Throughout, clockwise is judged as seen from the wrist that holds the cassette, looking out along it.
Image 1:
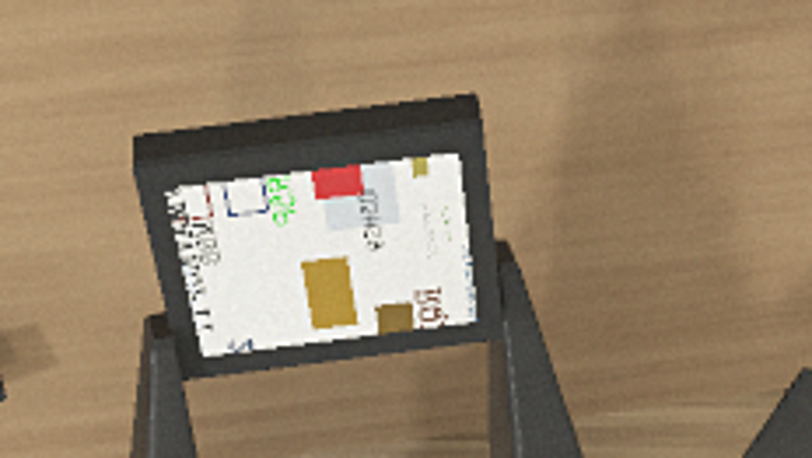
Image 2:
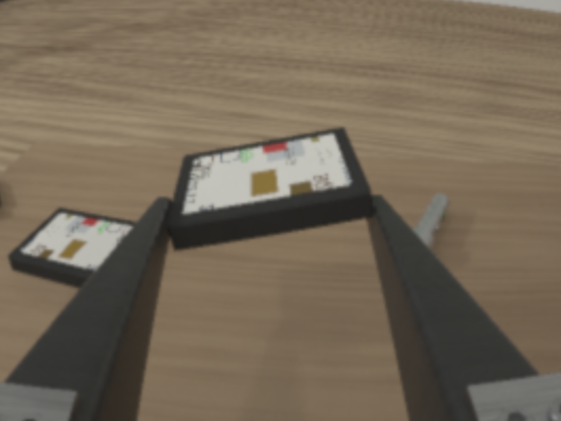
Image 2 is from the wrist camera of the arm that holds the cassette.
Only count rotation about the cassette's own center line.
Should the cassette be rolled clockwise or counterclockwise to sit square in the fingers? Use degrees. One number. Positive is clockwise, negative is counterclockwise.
10

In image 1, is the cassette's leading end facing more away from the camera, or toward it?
toward
